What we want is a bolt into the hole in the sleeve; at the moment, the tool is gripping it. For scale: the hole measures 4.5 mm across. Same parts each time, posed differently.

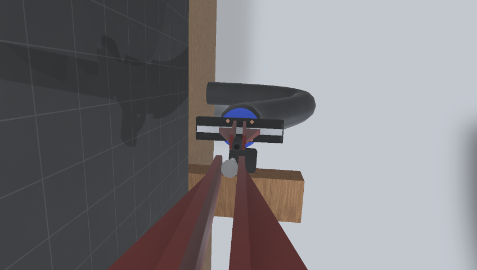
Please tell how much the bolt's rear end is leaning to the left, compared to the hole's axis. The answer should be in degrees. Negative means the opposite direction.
0
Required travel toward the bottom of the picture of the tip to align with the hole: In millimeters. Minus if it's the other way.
-0.7
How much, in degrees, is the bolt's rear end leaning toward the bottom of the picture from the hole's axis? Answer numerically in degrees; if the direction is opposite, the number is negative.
-4

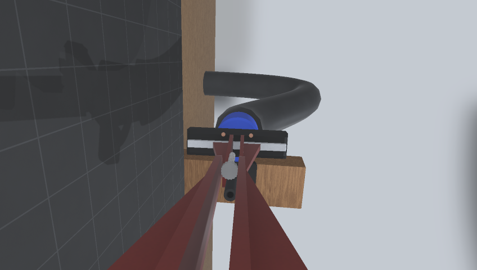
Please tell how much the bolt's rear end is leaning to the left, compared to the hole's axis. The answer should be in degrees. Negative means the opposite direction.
0
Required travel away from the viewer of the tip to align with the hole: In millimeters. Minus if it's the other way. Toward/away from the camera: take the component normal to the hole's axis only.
28.2
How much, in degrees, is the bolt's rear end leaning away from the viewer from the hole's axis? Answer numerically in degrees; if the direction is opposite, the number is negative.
0

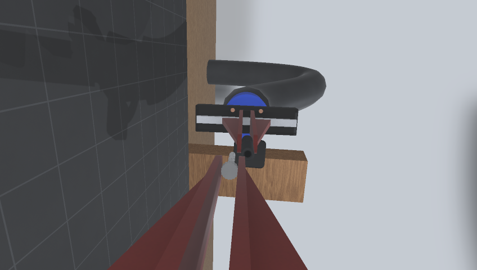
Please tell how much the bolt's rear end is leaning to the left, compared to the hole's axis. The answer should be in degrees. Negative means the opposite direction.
0
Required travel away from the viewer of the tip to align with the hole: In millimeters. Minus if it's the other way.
-0.7
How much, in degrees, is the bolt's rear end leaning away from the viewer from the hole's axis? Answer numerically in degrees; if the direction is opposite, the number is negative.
0

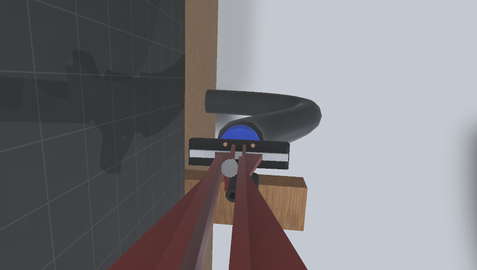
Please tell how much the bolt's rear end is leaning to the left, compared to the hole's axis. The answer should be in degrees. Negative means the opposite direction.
1
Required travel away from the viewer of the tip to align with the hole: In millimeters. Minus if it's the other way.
23.0
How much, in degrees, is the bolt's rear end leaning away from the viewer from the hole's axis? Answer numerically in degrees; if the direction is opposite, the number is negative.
-6

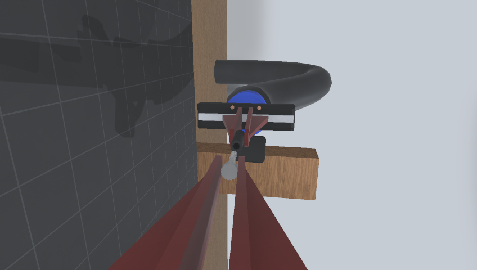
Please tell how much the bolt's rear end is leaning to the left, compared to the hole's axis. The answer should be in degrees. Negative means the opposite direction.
-1
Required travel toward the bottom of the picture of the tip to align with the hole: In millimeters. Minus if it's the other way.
-0.1
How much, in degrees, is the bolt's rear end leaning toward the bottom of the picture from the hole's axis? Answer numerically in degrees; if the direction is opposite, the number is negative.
2
